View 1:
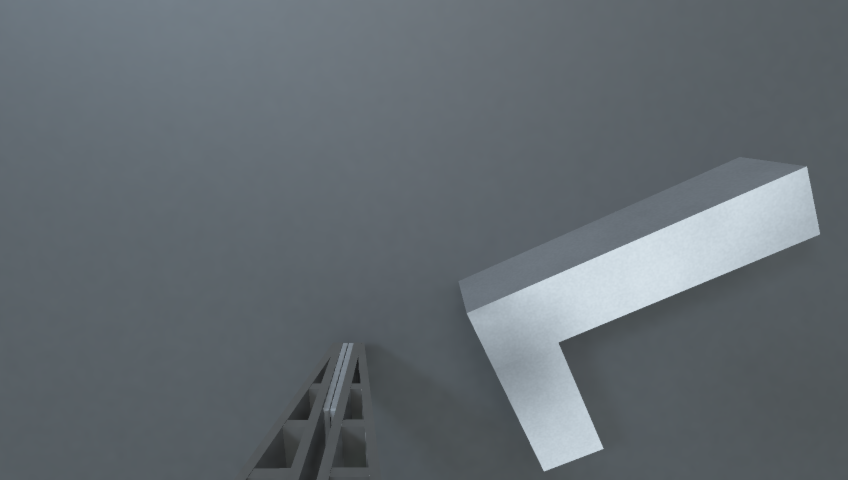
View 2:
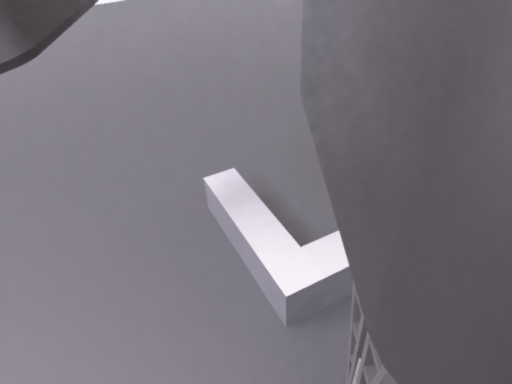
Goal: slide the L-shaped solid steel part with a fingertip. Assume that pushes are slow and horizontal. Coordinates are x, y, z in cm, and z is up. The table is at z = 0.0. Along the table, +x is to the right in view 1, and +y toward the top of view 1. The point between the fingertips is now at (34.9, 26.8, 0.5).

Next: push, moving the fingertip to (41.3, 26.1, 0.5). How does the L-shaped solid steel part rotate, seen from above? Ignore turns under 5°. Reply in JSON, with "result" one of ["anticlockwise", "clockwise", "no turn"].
{"result": "anticlockwise"}

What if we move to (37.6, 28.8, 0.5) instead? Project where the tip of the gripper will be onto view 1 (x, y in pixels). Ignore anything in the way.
(435, 301)

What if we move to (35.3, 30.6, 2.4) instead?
(348, 267)

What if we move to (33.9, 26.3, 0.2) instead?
(321, 366)

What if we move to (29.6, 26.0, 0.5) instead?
(186, 383)
